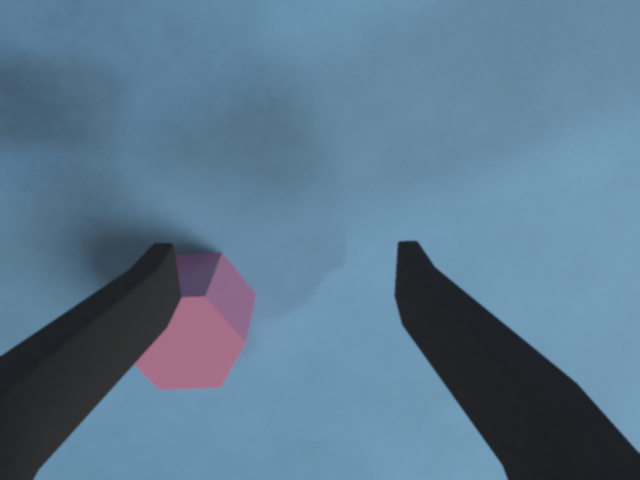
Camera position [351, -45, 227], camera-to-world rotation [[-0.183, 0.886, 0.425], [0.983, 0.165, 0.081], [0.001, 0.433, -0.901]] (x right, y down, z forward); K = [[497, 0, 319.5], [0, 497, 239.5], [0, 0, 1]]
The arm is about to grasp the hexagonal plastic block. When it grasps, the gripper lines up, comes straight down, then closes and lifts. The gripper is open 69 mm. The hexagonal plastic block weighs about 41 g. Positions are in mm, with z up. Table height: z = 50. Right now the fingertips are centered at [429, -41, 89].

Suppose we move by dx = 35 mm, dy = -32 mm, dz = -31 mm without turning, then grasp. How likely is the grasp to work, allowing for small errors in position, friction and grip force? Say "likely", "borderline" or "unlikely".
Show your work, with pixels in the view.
Open fingertips: [110, 296] and [284, 295]
Their height above the table: 8 mm
Way in: clear.
The fingers overlap it by 24 mm from their tips.
Width at the pads: 45 mm
Once gripped, the pads press on it head-on.
Weight: about 41 g
Center of mass: [191, 319], 5 mm horizontally from the middle of where it's gripped
The pads can hold that.
Answer: likely

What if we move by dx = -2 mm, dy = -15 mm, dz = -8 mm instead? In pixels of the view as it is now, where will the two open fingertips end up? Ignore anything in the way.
[139, 246] and [350, 244]

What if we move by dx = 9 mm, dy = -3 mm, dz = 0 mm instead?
[167, 294] and [380, 292]

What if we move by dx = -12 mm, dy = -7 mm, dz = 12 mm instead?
[145, 253] and [388, 251]
